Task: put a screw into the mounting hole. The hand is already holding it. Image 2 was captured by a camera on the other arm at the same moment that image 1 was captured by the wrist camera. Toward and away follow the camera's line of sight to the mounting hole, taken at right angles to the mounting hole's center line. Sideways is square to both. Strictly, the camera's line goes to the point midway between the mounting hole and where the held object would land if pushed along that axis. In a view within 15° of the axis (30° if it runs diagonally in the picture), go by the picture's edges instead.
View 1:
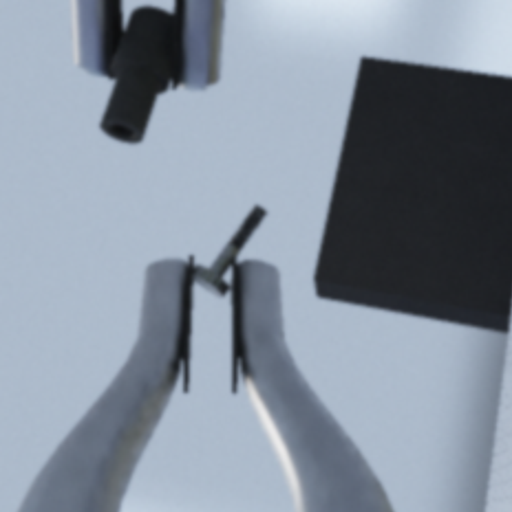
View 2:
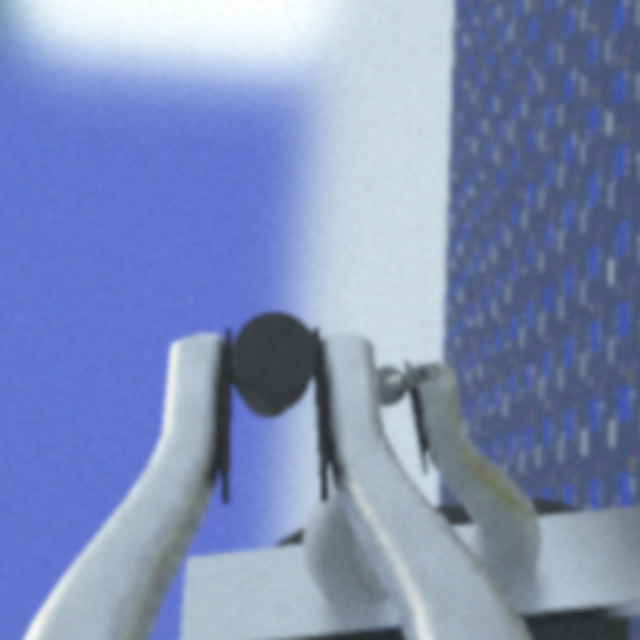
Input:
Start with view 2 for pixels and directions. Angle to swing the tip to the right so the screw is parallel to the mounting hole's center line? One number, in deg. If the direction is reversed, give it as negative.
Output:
-19
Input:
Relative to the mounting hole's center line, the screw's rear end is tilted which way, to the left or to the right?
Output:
left
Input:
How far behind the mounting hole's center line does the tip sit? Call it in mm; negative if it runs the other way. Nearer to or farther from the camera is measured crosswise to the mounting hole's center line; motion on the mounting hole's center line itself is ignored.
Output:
18
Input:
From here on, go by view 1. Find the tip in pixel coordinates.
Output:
(261, 209)
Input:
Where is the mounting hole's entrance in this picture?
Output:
(121, 132)
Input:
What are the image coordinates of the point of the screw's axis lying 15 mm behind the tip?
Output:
(213, 276)
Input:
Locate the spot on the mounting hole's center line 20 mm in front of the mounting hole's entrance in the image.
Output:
(87, 232)
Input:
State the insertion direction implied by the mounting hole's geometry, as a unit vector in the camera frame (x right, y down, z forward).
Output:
[0.23, -0.90, 0.36]
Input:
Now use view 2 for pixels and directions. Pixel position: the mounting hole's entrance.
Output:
(268, 392)
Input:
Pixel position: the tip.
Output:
(435, 370)
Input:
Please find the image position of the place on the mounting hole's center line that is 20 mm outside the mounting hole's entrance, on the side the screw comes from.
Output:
(263, 417)
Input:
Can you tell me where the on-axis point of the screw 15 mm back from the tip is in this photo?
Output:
(389, 385)
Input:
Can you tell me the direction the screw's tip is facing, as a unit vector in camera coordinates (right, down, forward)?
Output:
[0.43, -0.23, -0.87]
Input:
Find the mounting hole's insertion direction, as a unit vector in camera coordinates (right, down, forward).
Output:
[0.08, -0.29, -0.95]
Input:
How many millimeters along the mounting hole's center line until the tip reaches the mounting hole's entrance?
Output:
7 mm
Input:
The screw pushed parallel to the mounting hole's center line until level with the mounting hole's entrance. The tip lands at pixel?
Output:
(443, 359)
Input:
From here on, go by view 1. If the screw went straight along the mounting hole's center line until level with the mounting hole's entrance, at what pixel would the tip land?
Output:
(270, 174)
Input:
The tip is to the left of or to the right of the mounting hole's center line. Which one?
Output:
right
